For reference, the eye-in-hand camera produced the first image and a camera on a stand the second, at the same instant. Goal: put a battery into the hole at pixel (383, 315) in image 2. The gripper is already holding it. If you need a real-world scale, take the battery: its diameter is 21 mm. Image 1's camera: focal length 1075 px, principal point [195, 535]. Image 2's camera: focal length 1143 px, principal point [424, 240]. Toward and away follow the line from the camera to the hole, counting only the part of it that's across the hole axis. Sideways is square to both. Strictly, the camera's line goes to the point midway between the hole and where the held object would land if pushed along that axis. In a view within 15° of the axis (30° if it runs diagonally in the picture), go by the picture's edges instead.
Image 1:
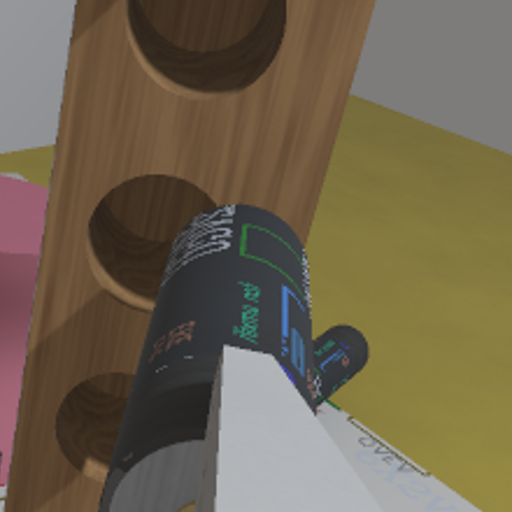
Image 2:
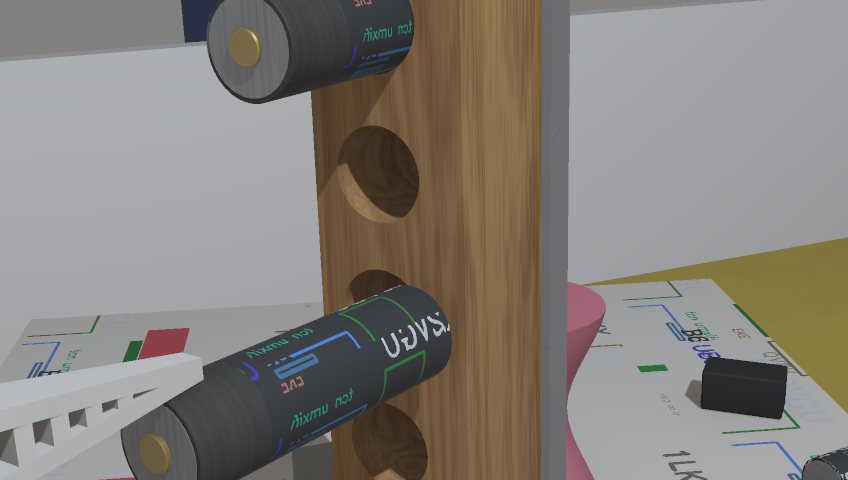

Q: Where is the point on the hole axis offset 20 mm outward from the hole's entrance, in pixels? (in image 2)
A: [329, 345]

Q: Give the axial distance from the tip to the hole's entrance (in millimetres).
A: 5.7 mm

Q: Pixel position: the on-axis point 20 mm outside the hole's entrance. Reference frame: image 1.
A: [153, 300]

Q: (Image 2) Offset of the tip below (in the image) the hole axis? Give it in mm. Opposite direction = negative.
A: 6.4

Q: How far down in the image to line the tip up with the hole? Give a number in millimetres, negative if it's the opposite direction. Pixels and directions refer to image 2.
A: -6.4

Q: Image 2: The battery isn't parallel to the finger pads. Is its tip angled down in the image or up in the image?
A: Down

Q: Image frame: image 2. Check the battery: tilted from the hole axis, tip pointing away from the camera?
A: No

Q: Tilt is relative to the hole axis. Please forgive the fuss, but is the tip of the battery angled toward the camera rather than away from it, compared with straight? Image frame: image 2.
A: Yes

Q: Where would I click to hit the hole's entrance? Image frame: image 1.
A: [157, 246]

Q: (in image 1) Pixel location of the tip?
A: [237, 274]

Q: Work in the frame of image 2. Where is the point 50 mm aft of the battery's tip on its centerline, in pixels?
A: [244, 411]

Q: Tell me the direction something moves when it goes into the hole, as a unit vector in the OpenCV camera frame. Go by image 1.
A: [0.00, -0.58, 0.81]

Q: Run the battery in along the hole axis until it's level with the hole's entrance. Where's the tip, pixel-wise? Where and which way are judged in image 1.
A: [236, 260]

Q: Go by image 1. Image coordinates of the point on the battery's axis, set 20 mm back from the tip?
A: [231, 326]

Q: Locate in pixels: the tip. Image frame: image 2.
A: [413, 331]

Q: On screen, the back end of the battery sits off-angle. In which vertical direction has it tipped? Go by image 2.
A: Up

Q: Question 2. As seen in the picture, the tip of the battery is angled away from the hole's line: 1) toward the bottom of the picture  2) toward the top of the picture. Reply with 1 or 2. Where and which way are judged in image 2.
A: 1

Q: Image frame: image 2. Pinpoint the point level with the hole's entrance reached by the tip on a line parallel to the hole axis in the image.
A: [428, 323]

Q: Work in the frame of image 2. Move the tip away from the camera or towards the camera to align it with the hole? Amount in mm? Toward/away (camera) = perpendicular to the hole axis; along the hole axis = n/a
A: Away, 10.2 mm

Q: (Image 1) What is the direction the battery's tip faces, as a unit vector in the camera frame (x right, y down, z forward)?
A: [0.07, -0.54, 0.84]

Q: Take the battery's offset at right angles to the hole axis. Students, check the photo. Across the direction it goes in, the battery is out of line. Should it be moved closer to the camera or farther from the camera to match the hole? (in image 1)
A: Closer
